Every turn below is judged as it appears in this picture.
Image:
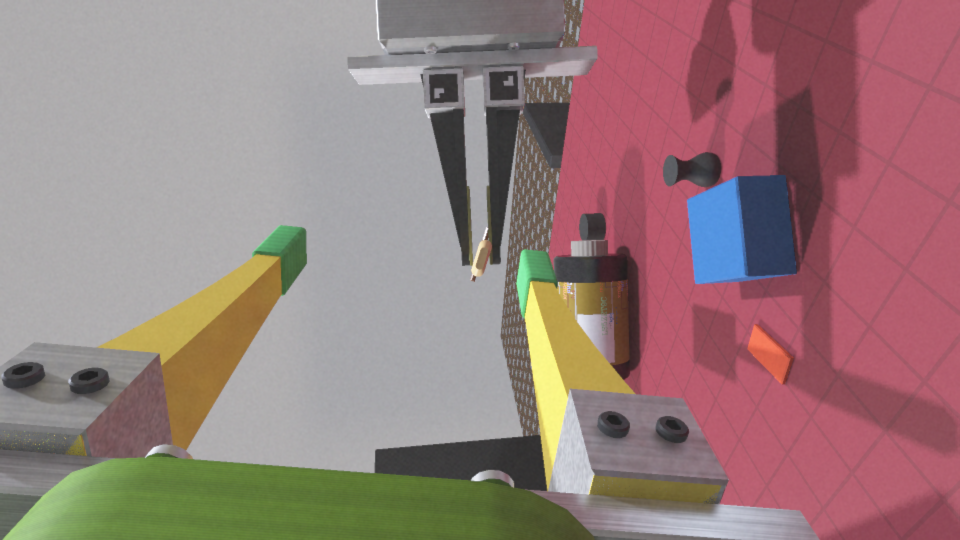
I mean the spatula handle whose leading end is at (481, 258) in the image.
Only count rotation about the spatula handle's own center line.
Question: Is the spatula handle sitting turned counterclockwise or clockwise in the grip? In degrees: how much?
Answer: 19.7° clockwise
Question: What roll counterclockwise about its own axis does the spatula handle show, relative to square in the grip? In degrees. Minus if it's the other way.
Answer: -19.7
